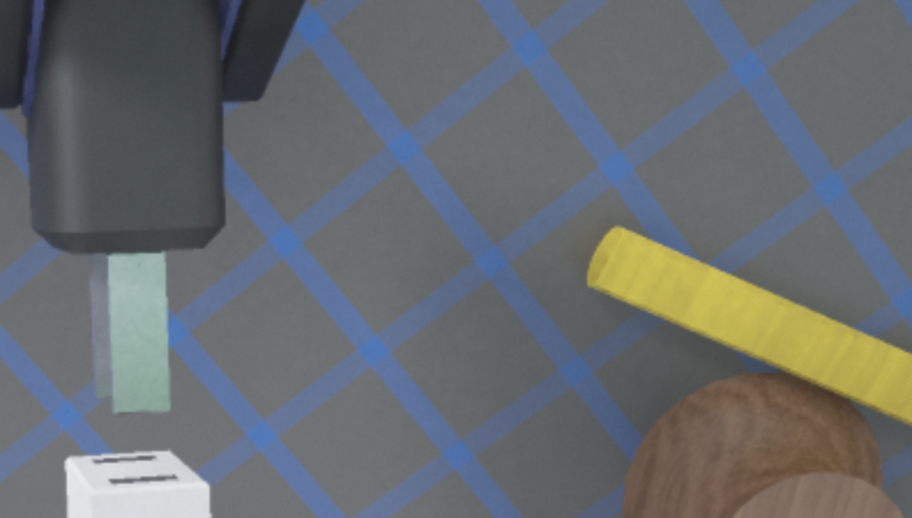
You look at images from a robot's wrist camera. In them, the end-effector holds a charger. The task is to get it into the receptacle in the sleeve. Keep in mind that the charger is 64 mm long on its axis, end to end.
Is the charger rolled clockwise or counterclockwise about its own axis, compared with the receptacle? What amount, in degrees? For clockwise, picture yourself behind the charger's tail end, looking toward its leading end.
0.0°

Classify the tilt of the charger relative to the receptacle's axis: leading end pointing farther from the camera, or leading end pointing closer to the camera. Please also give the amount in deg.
0.0°

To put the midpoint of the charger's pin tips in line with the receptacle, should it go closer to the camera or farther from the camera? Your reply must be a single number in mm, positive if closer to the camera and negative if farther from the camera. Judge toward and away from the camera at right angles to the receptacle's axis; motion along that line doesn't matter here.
0.0

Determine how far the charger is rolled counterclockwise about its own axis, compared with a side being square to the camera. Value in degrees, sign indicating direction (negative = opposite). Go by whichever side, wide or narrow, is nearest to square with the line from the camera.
9.5

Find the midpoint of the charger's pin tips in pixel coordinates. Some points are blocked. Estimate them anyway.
(131, 405)

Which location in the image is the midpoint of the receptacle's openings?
(133, 469)

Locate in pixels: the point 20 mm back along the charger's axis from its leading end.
(124, 229)

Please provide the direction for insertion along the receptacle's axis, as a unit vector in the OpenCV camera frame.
[0.04, 0.98, 0.20]

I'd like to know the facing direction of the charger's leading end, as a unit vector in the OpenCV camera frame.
[0.04, 0.98, 0.20]

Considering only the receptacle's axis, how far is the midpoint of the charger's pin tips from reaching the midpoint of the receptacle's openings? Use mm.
7.5 mm

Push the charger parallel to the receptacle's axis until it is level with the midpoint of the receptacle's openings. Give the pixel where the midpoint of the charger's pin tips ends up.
(133, 469)

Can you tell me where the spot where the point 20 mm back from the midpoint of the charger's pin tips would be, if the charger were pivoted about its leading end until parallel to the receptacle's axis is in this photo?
(124, 229)
